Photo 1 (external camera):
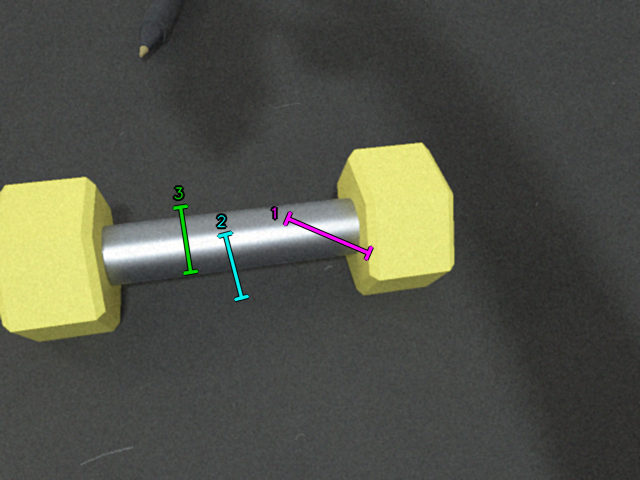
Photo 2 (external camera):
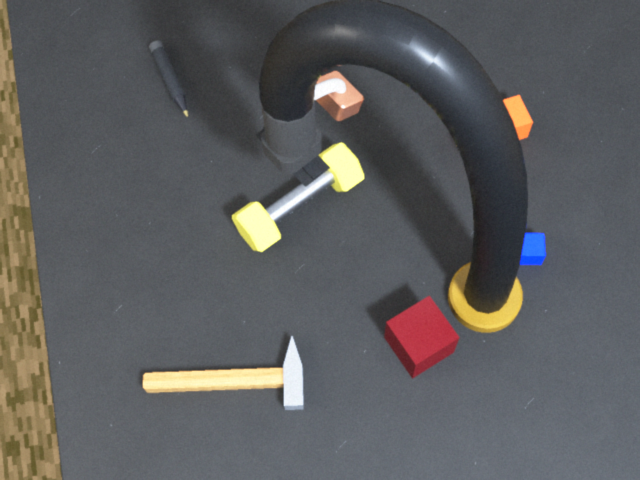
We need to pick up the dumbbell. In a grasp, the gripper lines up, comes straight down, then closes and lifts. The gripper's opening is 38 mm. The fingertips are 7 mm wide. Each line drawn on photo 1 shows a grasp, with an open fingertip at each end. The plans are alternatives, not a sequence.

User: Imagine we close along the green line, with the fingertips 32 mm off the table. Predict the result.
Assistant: It slips out of the fingers as they lift.

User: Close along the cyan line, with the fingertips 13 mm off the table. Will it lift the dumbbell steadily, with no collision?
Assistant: Yes

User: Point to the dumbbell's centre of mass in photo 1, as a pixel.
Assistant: [234, 240]
